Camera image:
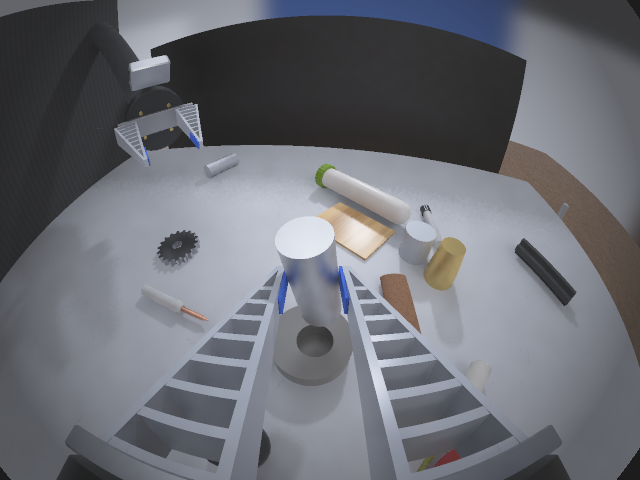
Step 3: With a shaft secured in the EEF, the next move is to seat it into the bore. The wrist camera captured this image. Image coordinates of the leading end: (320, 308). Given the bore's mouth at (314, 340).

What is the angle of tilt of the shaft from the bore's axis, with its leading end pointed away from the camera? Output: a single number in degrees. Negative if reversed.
4

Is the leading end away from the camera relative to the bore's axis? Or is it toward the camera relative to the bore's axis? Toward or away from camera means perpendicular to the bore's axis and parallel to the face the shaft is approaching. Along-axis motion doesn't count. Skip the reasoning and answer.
Away

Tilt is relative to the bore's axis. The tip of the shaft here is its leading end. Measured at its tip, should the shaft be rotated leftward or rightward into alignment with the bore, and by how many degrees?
Leftward, 8°
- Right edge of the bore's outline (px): (333, 340)
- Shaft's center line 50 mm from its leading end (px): (306, 245)
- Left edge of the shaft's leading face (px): (300, 308)
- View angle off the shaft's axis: 29°
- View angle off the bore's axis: 24°
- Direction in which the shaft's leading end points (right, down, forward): [0.13, 0.72, 0.68]
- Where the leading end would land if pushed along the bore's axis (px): (319, 332)
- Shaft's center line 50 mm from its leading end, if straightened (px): (323, 239)
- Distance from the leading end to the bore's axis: 6.4 mm
